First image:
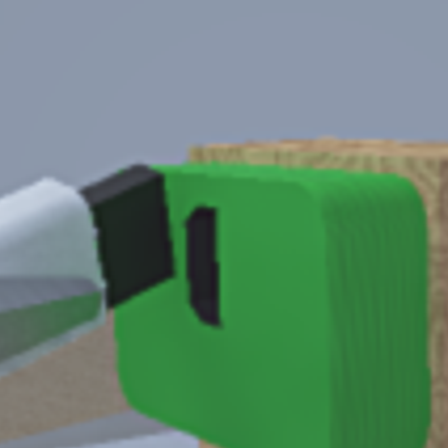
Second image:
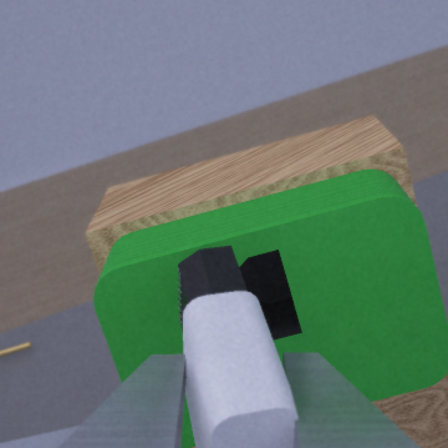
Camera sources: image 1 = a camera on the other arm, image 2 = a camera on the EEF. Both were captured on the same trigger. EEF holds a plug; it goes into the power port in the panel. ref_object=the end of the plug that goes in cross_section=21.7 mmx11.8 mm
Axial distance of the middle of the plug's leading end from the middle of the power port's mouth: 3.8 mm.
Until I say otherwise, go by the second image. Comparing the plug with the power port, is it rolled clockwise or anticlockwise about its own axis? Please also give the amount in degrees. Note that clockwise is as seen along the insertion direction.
clockwise, 15.4 degrees
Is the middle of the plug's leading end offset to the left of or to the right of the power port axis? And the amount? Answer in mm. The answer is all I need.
left, 13.9 mm
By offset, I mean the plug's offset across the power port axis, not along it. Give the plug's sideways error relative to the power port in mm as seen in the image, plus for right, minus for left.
-13.9 mm
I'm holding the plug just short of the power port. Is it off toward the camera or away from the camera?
It's off toward the camera.
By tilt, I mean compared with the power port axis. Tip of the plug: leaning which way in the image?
Left
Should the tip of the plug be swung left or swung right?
It should be swung right.
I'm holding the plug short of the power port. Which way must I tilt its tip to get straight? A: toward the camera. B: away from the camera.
B
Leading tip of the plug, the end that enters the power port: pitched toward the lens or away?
Toward the lens
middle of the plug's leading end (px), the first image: [151, 215]
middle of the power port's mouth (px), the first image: [202, 265]
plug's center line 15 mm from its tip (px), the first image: [88, 245]
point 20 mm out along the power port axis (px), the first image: [103, 276]
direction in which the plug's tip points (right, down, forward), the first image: [0.71, -0.38, 0.60]
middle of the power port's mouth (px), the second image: [265, 298]
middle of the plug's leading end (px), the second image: [204, 286]
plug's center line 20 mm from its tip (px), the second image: [222, 352]
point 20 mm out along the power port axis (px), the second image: [271, 345]
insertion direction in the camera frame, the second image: [-0.02, -0.25, 0.97]
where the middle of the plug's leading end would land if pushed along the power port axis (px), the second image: [205, 279]
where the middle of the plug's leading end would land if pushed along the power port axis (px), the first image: [169, 214]
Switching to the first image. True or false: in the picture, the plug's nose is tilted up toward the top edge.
True
